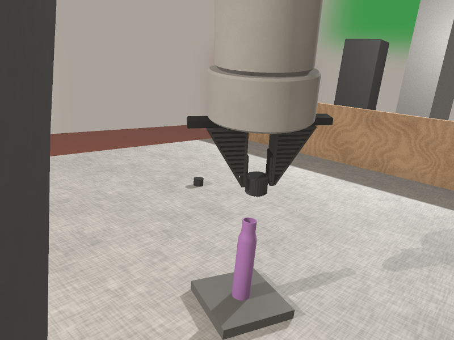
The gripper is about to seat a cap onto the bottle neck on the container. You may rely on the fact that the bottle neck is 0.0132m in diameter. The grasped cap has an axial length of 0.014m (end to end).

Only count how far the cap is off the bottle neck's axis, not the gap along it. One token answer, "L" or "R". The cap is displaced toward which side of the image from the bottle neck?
R

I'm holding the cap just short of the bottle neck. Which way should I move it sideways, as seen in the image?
Left.

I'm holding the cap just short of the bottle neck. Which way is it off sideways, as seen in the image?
Right.

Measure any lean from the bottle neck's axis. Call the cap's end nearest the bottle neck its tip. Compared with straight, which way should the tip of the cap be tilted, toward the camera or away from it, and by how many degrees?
Toward the camera, 9.8°

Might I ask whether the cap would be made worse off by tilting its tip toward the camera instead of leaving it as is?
No

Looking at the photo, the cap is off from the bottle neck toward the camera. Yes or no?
Yes
